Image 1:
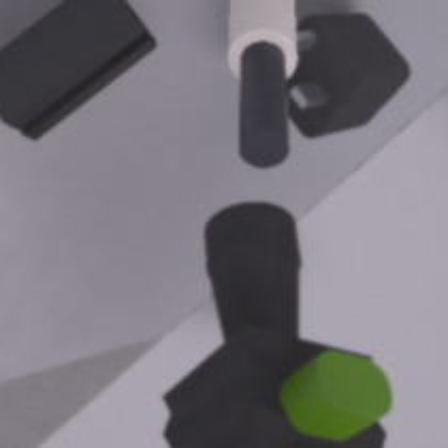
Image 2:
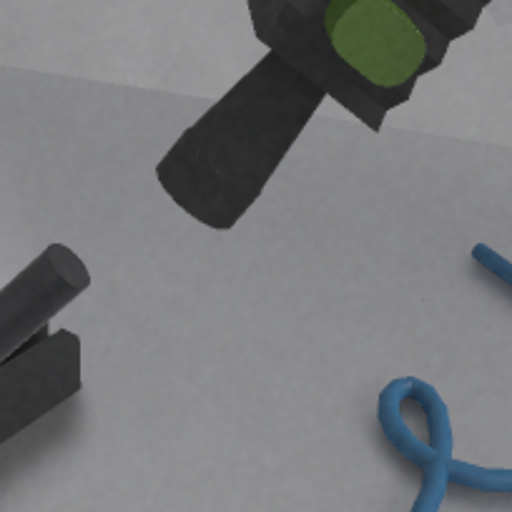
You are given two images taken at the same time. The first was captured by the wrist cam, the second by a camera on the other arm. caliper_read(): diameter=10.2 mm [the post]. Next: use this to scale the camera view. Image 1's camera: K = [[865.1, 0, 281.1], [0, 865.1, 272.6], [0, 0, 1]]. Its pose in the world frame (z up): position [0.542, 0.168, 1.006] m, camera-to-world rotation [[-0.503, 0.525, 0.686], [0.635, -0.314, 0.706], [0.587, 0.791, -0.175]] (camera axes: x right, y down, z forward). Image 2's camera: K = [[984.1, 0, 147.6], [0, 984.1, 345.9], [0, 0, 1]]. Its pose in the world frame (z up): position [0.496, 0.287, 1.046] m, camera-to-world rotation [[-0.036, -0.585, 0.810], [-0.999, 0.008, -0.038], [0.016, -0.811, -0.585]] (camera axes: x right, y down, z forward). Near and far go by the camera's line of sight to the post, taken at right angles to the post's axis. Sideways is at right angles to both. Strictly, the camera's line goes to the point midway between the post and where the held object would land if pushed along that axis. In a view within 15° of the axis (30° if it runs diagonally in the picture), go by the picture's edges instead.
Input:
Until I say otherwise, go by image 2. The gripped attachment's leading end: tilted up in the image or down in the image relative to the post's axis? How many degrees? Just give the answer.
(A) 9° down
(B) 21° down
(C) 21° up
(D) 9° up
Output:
A
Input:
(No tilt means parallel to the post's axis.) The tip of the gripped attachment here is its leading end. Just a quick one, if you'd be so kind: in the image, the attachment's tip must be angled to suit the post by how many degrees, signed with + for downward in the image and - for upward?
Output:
-9°
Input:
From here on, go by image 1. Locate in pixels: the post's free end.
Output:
[264, 149]
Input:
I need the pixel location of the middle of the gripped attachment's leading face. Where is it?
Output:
[250, 229]
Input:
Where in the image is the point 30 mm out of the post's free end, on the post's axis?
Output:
[265, 262]
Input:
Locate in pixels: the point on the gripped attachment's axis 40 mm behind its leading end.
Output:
[272, 444]
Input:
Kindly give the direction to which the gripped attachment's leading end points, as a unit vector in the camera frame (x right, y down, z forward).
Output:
[-0.10, -0.83, 0.55]
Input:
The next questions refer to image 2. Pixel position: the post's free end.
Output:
[69, 265]
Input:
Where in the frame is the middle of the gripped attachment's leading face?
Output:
[193, 197]
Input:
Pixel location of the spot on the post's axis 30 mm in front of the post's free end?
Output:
[189, 158]
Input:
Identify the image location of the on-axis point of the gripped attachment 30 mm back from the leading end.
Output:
[314, 54]
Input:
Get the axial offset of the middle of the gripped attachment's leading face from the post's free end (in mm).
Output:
26 mm
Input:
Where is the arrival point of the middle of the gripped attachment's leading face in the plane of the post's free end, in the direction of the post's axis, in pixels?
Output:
[87, 288]
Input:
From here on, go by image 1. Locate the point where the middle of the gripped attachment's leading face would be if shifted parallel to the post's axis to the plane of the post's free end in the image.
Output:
[250, 131]
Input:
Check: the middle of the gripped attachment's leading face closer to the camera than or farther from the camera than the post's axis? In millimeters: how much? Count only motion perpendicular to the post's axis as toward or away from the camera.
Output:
closer, 5 mm
